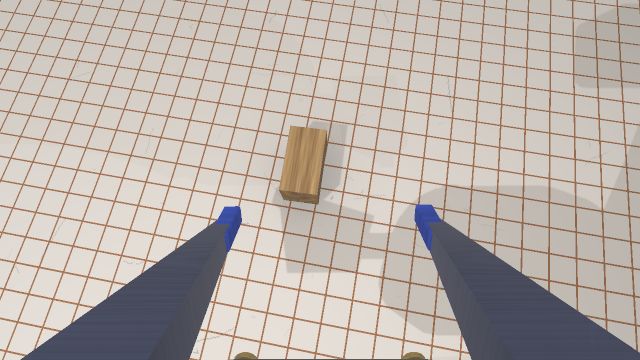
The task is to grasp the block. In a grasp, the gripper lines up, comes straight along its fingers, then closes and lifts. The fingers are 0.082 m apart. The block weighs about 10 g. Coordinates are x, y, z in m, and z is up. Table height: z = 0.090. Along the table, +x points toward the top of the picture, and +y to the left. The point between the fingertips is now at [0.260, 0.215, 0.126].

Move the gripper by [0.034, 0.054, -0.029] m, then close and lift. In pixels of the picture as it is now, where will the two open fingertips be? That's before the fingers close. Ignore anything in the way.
[163, 167] and [304, 165]

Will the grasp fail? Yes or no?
Yes

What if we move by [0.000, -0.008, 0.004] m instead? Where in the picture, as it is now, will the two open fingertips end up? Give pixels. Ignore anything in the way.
[256, 212] and [434, 210]

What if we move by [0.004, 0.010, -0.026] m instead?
[234, 216] and [385, 215]

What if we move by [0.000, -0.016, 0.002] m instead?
[275, 213] and [450, 211]

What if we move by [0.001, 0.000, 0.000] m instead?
[241, 212] and [414, 210]

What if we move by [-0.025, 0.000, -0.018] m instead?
[246, 269] and [410, 268]

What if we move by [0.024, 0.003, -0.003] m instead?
[239, 168] and [403, 166]

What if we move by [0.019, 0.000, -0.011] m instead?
[248, 183] and [407, 181]
